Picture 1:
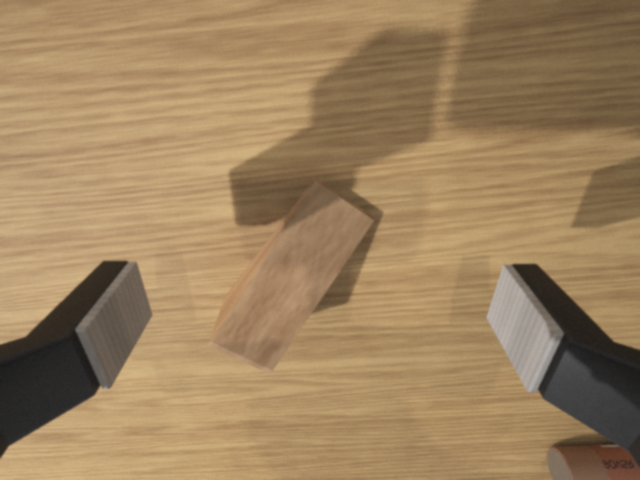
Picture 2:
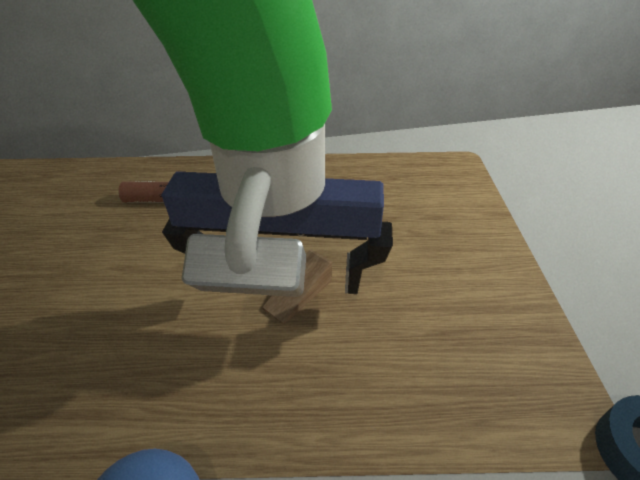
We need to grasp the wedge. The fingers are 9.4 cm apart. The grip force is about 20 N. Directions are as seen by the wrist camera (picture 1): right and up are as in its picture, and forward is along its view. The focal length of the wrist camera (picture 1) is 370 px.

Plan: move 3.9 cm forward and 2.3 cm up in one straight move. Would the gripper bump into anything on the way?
Yes

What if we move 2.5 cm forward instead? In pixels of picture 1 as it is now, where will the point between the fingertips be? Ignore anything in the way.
[319, 280]

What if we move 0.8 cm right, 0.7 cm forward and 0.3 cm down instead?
[347, 297]

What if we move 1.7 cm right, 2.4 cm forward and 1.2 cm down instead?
[371, 314]

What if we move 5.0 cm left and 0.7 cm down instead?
[134, 314]

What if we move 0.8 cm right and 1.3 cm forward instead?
[344, 284]
